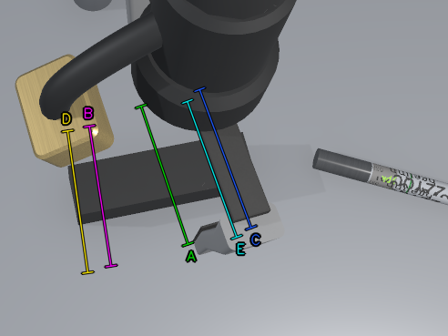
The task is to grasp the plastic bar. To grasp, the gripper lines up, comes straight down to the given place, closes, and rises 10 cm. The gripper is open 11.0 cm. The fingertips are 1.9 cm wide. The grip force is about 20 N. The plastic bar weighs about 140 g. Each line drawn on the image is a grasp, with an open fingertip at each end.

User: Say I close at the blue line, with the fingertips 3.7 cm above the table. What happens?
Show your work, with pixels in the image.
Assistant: Open fingertips: [199, 89] and [251, 227]
Way in: clear.
Between the pads: nothing. They close 0.6 cm short of it.
Answer: The fingers miss it, and close on air.
